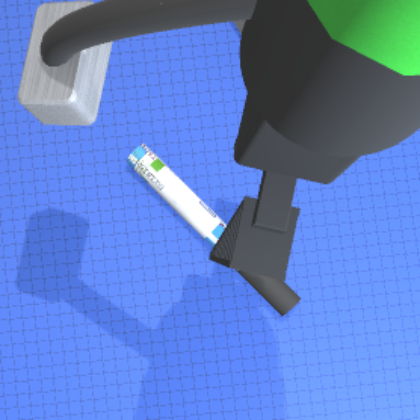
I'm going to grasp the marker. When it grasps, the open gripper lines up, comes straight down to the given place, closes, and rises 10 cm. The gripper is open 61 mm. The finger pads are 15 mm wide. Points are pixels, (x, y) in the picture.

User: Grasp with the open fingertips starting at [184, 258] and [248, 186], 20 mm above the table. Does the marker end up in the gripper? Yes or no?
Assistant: No
